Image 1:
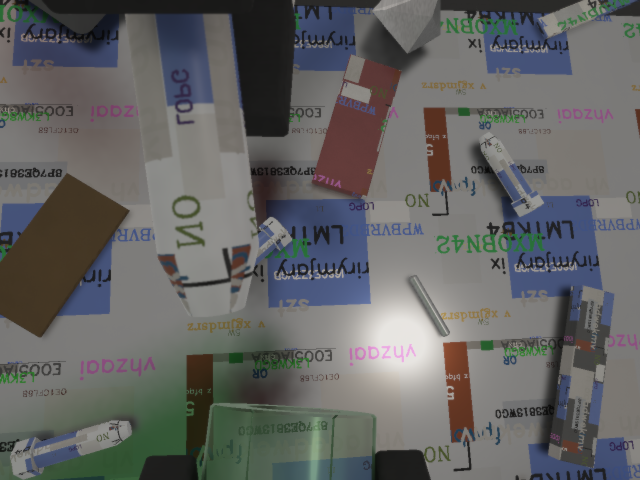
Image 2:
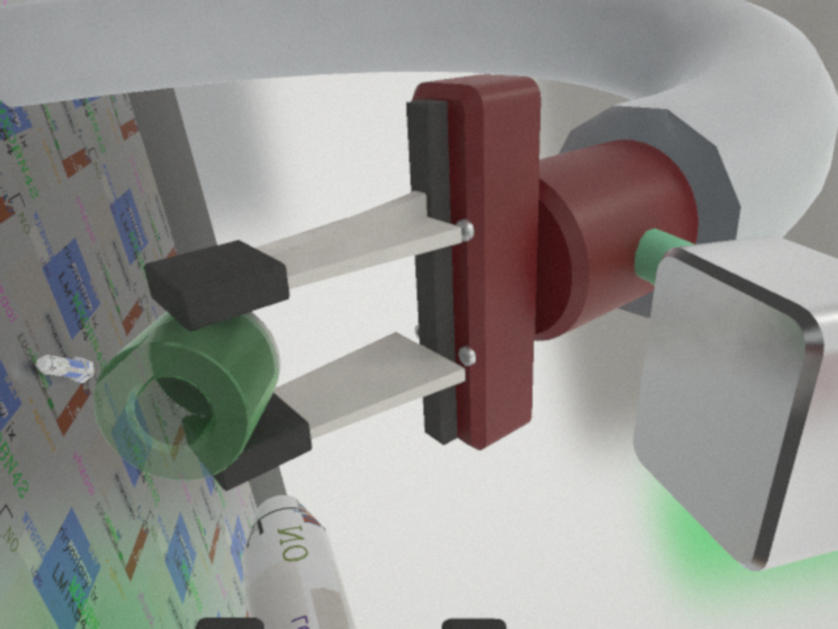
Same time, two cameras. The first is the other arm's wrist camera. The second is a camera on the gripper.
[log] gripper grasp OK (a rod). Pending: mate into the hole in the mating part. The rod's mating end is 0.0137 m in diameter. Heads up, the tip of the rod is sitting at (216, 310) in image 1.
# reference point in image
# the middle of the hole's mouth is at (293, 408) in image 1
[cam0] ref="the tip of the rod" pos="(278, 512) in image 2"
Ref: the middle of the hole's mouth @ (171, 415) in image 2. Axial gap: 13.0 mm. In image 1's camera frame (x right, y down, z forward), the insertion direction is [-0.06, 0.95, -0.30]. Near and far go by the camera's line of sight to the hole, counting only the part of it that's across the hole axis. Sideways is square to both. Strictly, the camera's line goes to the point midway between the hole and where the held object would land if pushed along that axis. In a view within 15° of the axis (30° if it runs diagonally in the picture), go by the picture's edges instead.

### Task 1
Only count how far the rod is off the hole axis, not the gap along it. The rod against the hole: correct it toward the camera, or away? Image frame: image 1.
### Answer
away
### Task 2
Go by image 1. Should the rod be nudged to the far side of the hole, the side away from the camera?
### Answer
Yes
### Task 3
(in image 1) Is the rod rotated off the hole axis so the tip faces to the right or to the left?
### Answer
Right
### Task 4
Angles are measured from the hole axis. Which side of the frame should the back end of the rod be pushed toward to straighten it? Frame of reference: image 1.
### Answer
Right
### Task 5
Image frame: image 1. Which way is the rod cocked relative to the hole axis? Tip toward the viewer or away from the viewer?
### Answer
Away
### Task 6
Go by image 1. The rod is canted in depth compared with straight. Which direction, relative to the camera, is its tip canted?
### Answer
Away from the camera
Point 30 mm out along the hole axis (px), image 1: (306, 242)
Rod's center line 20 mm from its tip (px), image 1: (198, 165)
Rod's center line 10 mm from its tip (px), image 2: (289, 561)
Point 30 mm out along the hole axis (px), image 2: (83, 526)
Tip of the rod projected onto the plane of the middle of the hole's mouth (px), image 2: (295, 467)
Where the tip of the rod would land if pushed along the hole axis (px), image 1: (204, 409)
